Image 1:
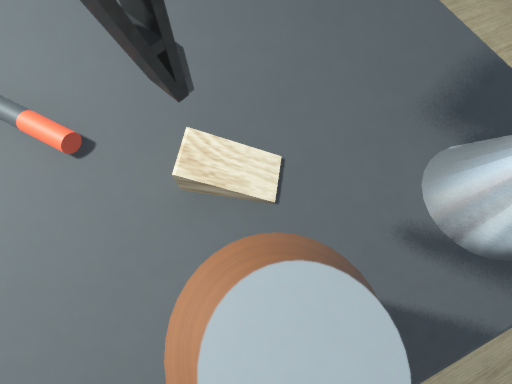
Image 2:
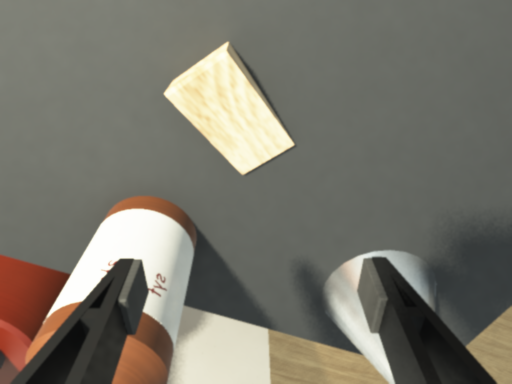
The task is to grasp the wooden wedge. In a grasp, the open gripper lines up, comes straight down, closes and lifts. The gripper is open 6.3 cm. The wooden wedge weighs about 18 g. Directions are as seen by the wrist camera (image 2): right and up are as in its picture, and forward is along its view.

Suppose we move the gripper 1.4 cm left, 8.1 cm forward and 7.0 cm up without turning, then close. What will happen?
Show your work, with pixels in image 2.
Open fingertips: [165, 104] and [288, 104]
Their height above the table: 0.7 cm
Way in: clear.
The fingers overlap it by 1.5 cm from their tips.
Width at the pads: 4.9 cm
Once gripped, the pads press on it about 15° from head-on.
Weight: about 18 g
Center of mass: [226, 105], 0.2 cm horizontally from the middle of where it's gripped
The pads can hold that.
Answer: It's held firmly, and lifts cleanly.

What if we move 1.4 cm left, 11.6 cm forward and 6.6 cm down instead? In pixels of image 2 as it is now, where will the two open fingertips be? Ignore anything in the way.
[180, 341] and [283, 340]

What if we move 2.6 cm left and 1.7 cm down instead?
[59, 332] and [273, 331]

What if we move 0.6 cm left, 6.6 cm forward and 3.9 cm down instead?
[175, 325] and [308, 324]

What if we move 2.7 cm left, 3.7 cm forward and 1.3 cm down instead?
[104, 286] and [264, 285]

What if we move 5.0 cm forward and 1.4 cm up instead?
[180, 217] and [327, 216]

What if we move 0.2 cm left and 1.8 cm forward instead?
[154, 264] and [338, 263]

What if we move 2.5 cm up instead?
[146, 191] and [359, 191]
